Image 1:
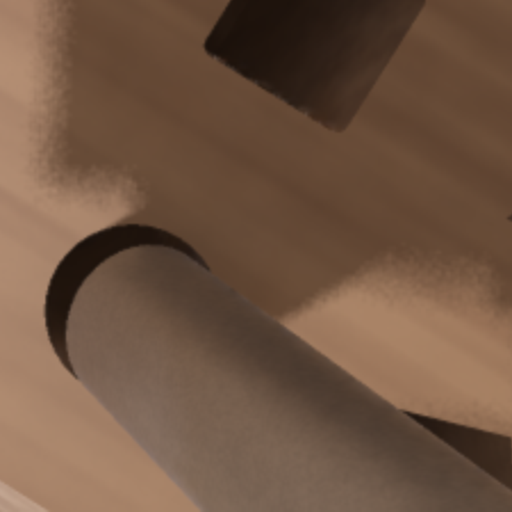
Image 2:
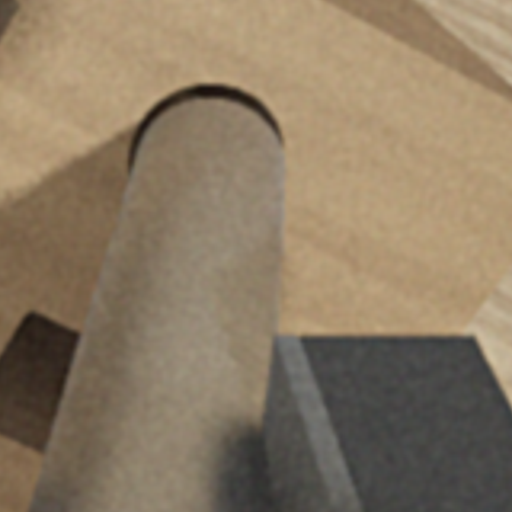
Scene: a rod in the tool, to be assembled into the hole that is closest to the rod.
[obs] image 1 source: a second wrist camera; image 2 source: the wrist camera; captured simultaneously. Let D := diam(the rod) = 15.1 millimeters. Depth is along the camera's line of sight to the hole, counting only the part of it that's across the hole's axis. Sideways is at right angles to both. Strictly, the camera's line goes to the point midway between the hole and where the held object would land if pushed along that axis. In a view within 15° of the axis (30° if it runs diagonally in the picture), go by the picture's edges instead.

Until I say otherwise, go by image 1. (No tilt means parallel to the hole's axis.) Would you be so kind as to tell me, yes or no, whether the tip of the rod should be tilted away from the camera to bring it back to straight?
Yes
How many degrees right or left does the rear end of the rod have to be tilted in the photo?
11° left.
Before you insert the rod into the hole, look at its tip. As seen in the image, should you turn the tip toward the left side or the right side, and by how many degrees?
The right side, 11 degrees
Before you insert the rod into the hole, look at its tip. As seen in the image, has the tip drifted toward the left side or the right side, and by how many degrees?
The left side, 11 degrees
